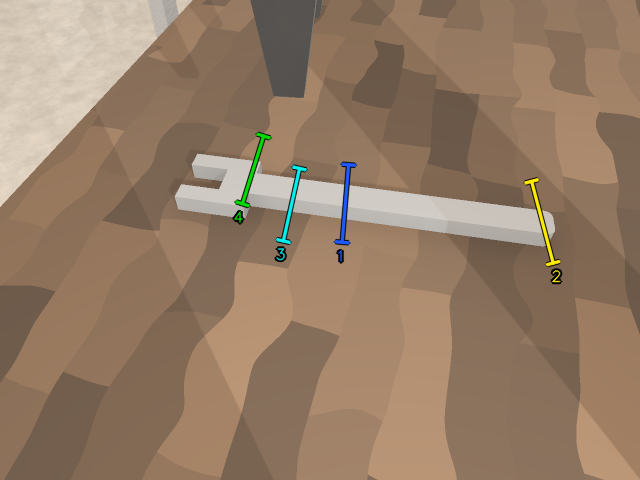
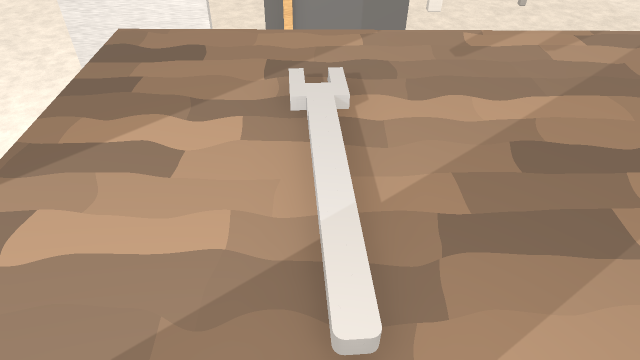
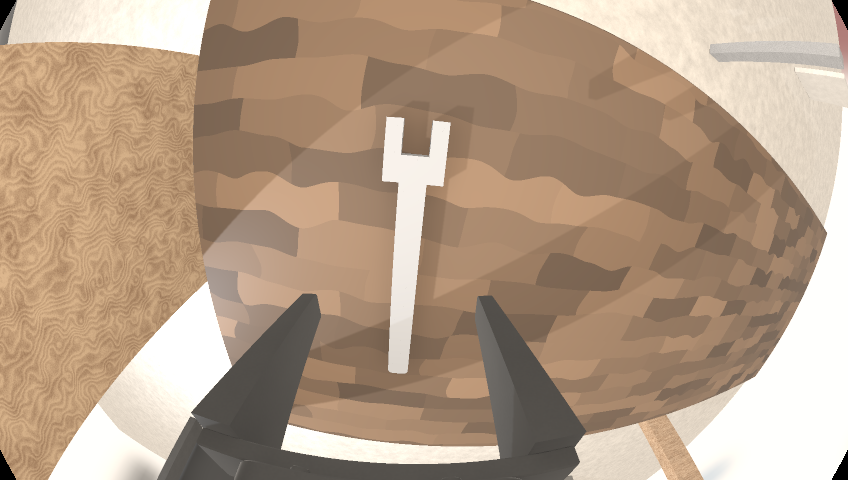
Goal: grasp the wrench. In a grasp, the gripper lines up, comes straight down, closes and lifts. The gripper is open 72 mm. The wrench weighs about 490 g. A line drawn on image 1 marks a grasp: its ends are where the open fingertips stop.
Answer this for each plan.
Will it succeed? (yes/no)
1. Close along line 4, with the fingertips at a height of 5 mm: no
